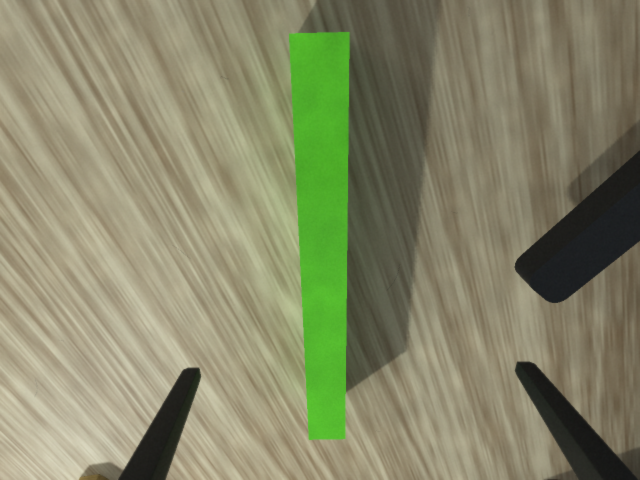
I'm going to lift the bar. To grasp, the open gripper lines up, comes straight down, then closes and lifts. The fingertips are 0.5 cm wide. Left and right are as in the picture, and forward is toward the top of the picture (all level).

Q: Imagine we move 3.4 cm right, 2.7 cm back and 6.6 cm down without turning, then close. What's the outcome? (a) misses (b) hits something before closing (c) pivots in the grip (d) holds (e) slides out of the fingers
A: b
